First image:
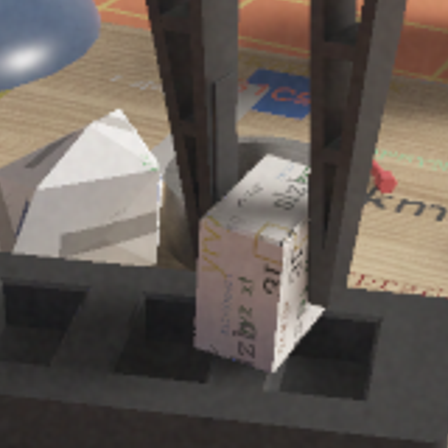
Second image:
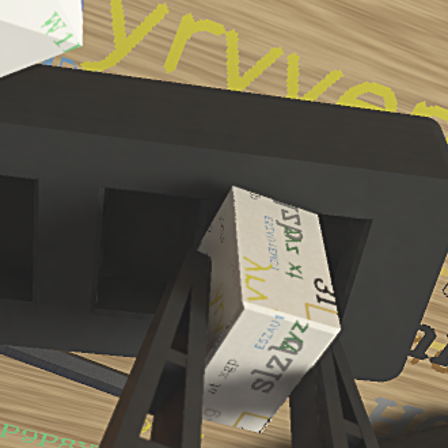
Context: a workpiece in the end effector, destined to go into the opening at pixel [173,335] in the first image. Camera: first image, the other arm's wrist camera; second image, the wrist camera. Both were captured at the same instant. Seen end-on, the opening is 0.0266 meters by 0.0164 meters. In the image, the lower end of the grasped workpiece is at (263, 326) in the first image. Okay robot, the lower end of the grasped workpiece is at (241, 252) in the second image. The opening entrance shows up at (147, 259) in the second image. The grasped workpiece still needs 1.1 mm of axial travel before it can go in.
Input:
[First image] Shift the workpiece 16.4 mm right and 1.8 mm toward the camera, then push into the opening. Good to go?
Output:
No. That move goes the wrong way. Tilt the workpiece's rear end 3 degrees left and 4 degrees away from the camera, pivoting on its leading end. Twist it 16 degrees counterclockwise, as seen from its rear end. Shift the workpiece 16.4 mm left and 1.8 mm toward the camera. Then guide it straight in.
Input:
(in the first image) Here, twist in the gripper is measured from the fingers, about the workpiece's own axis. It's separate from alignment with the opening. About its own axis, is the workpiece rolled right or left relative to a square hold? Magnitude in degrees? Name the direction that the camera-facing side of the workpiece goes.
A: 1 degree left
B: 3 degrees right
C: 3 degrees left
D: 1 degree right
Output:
B
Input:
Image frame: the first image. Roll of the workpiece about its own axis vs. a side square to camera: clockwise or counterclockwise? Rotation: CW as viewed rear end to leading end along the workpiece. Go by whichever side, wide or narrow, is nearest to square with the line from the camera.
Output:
Clockwise
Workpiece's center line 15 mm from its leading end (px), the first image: (269, 255)
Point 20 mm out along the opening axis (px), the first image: (171, 236)
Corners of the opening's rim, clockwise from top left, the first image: (144, 294), (230, 303), (203, 380), (111, 370)
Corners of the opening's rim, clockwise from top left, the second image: (104, 190), (204, 202), (185, 320), (95, 311)
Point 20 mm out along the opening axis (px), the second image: (137, 340)
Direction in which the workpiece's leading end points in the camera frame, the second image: [-0.07, -0.65, 0.76]
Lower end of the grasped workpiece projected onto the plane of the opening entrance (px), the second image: (241, 248)
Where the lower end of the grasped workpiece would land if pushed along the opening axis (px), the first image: (263, 331)
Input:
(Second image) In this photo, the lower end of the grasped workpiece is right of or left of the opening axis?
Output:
Right
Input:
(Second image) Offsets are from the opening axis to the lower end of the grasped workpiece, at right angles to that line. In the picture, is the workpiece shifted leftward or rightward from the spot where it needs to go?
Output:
It's shifted rightward.
